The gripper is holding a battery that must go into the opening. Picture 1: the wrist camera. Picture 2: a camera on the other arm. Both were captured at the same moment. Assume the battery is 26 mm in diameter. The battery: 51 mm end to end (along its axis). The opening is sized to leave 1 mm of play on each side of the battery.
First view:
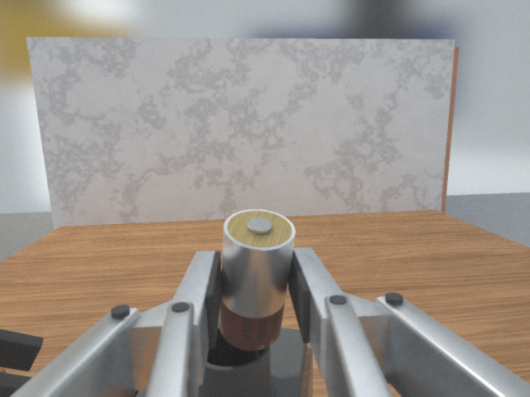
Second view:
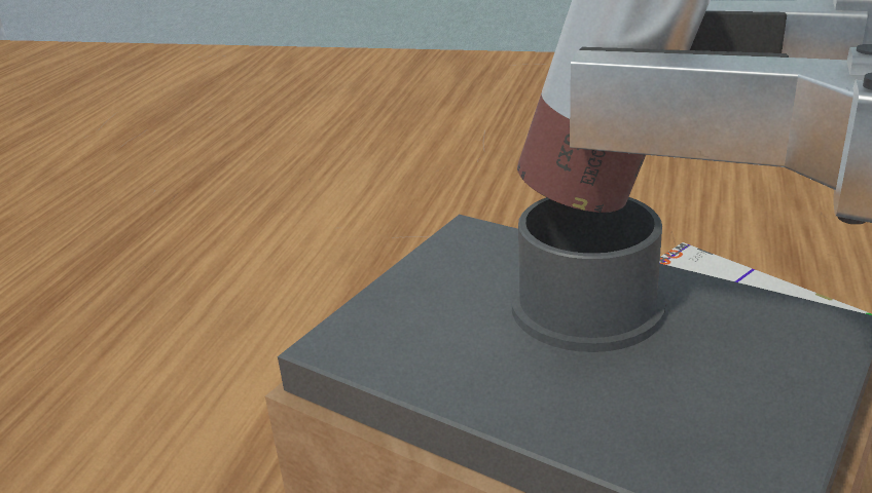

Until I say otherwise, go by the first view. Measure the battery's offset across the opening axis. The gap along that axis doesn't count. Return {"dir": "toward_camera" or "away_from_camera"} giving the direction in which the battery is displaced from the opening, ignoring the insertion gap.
{"dir": "away_from_camera"}

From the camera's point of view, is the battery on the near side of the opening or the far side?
The far side.

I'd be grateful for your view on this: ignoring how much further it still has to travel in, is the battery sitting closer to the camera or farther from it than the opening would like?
farther

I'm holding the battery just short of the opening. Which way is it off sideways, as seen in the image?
Right.

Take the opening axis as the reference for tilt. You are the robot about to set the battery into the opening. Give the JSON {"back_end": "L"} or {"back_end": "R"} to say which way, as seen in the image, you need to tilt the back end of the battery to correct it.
{"back_end": "L"}

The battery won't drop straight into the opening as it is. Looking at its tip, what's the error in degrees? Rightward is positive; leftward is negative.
-5°

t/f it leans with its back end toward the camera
true
